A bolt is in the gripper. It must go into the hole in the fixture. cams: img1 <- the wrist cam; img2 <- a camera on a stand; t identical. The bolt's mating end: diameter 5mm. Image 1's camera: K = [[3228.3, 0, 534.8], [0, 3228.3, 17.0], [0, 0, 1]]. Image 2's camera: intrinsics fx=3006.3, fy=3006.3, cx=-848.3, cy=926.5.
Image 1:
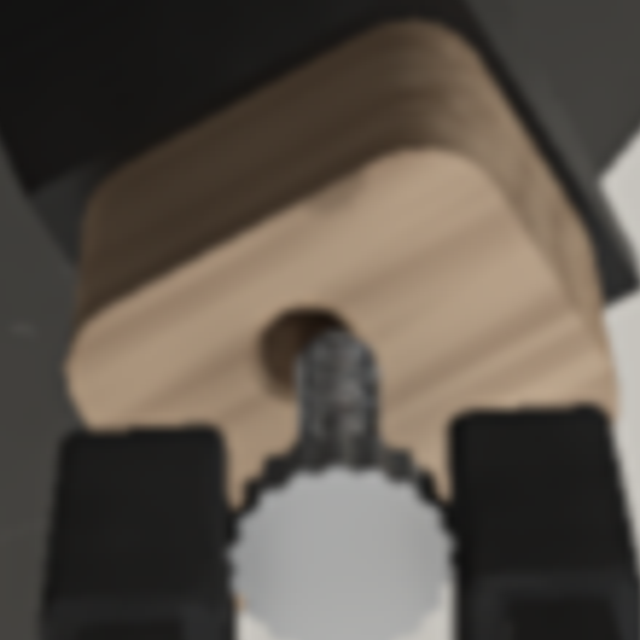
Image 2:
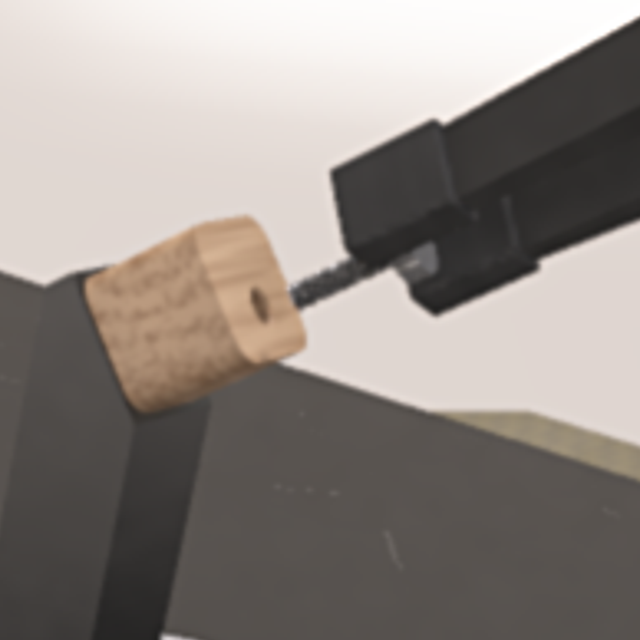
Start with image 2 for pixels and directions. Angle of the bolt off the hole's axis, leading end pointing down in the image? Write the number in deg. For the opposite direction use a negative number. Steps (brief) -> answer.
Leading end at (294, 298)
10 mm back along its center line: (352, 270)
If it were straight, that would be at (351, 271)
The difference has a component of 0.4 px up in the image
At about 6.18 px/mm, that's 0.4 / 6.18 = 0.1 mm
Its tail end leans asin(0.1 / 10) = 1° that way, so its leading end points down in the image
Answer: 1
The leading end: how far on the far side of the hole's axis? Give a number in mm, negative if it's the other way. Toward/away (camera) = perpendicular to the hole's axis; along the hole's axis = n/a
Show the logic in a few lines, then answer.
Image 2: leading end at (294, 298), hole at (261, 306)
Image 1: leading end at (338, 367), hole at (307, 353)
Let g be the gap along the axis, d the offset away from image 2's camera, and s the offset downward in image 2
s ≈ 1.0 mm
In image 2 it looks 5.0 mm out along the axis: 0.93 g + 0.36 d = 5.0
In image 1 it looks 1.8 mm across the axis (right is positive): -0.83 d - 0.56 s = 1.8
Solving: g = 6.5 mm, d = -2.8 mm
Answer: -2.8
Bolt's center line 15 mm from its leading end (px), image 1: (341, 501)
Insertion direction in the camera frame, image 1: [-0.08, -0.38, 0.92]
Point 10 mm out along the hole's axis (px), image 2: (317, 280)
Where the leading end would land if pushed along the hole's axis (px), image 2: (258, 315)
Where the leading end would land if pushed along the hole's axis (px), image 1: (336, 316)
